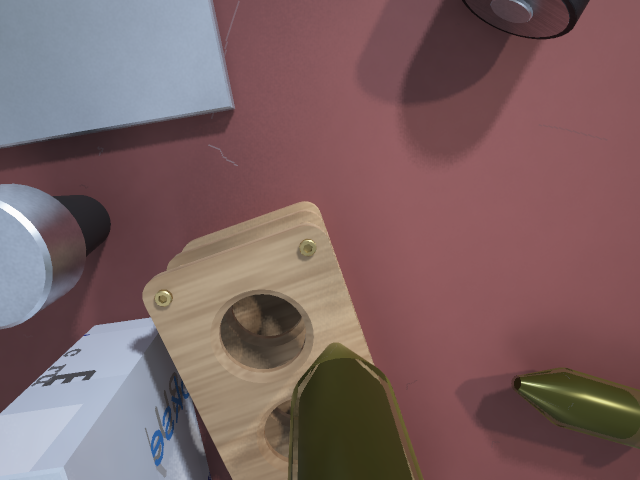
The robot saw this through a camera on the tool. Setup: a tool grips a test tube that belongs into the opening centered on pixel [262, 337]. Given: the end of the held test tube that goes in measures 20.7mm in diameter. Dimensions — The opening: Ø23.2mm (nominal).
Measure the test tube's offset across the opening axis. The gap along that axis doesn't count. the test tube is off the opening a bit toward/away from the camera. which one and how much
toward, 1 mm
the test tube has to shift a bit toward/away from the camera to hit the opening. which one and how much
away, 1 mm
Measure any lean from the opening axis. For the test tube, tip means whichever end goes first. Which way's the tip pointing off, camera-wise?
Toward the camera.
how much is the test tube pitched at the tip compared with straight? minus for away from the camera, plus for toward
+1.7°
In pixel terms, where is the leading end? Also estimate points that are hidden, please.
x=335, y=351
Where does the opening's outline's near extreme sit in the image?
x=261, y=296
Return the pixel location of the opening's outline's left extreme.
x=217, y=338
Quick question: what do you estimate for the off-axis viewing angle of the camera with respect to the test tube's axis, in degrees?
32.4 degrees
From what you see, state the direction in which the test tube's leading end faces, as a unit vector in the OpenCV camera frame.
[-0.04, -0.27, 0.96]
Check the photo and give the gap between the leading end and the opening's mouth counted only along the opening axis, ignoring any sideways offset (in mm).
9 mm
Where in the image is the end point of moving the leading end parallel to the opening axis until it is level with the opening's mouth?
x=332, y=334
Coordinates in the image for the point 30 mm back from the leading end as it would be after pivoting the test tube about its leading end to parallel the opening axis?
x=351, y=444
